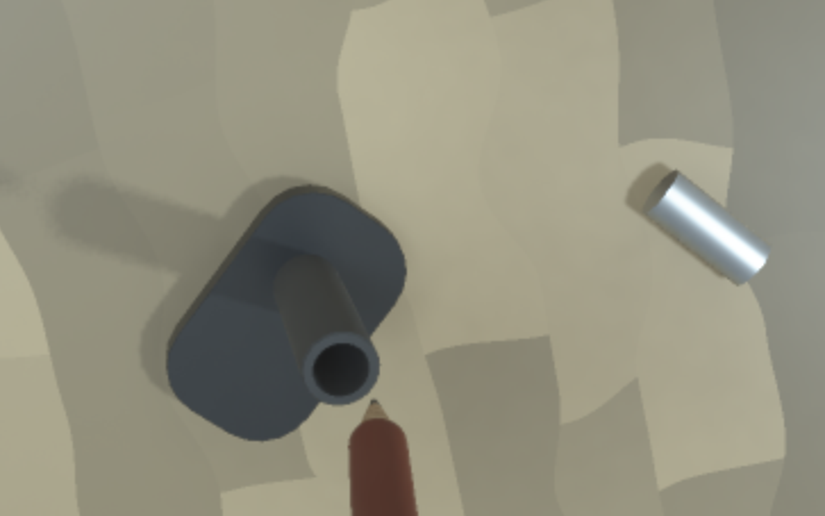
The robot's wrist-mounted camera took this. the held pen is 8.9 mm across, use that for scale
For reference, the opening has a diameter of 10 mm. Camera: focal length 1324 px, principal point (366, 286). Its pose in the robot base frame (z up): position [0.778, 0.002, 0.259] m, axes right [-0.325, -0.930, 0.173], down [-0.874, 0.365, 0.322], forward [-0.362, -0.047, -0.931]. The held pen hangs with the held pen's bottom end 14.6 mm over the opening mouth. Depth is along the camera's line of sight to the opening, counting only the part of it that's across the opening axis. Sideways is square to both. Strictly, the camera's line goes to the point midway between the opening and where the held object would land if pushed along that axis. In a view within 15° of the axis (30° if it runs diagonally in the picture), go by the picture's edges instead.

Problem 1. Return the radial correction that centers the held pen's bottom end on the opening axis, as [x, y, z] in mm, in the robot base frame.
[0.7, 3.0, 0.0]

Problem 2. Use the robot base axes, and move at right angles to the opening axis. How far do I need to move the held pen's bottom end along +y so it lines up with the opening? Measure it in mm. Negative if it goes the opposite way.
+3.0

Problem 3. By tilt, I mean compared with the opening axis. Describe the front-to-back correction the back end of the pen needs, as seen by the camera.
Leaning away from the camera

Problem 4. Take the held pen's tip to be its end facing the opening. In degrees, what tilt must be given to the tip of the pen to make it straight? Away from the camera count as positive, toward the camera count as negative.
-5°

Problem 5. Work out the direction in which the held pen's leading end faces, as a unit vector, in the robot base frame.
[-0.09, -0.12, -0.99]

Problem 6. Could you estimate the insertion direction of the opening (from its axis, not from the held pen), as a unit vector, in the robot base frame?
[0.00, 0.00, -1.00]

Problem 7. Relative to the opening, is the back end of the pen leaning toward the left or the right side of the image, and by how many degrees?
Toward the left side, 7 degrees

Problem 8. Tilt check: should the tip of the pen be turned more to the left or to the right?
left
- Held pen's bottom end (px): (373, 400)
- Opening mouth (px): (341, 369)
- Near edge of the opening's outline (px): (330, 345)
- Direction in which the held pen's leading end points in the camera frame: [-0.03, -0.29, 0.96]
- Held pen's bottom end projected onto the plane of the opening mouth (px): (358, 366)
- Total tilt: 9°
